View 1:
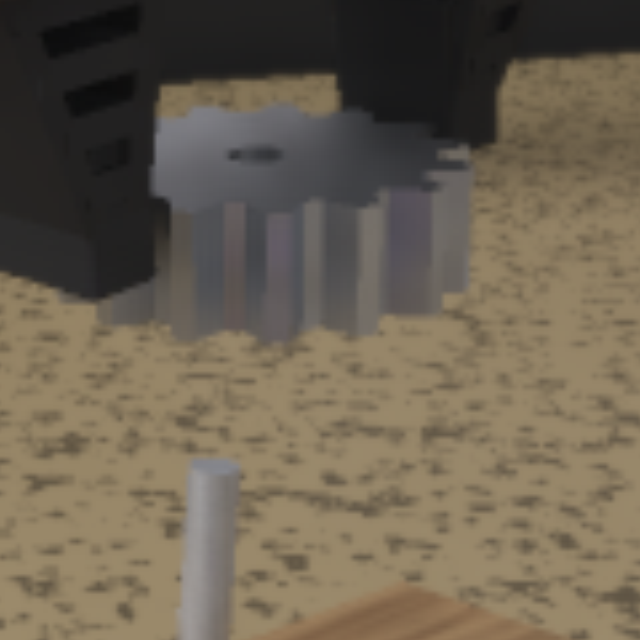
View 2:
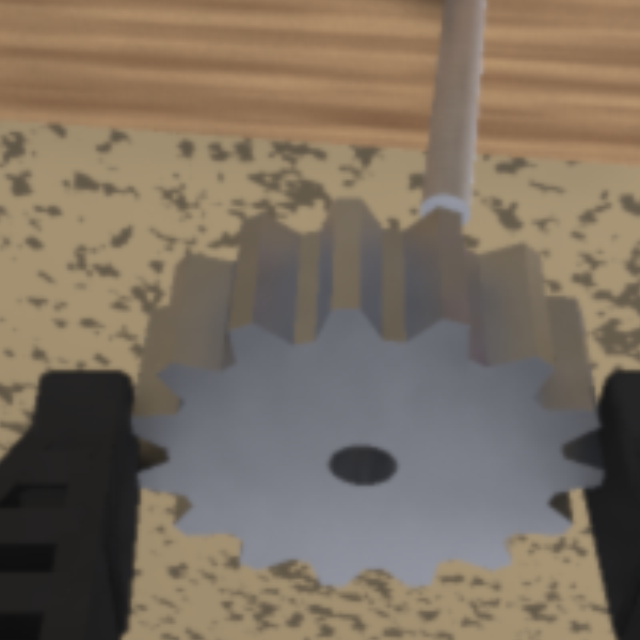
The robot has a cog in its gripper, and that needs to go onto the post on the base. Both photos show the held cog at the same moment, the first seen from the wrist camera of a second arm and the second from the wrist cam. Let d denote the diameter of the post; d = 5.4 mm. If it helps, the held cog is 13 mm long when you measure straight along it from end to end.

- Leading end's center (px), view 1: x=258, y=274
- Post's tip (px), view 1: x=214, y=465
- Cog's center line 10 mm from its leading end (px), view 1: x=258, y=179
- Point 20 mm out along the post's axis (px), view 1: x=226, y=274
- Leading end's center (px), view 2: x=364, y=354
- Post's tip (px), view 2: x=445, y=212
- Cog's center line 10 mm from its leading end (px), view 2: x=363, y=441
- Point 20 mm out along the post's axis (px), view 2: x=431, y=361
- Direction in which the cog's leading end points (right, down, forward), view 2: [0.07, -0.65, 0.76]
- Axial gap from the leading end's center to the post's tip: 18.8 mm
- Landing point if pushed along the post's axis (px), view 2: x=383, y=216
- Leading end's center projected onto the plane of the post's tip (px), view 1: x=246, y=450
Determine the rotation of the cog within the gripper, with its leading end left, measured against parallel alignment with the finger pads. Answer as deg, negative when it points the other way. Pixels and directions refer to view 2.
-4
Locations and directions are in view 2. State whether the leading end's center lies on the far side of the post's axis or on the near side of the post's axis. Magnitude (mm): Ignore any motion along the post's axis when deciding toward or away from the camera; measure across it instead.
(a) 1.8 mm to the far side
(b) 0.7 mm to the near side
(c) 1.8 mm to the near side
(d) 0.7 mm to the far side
a
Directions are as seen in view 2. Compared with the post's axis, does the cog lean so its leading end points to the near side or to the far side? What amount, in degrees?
Far side, 1°
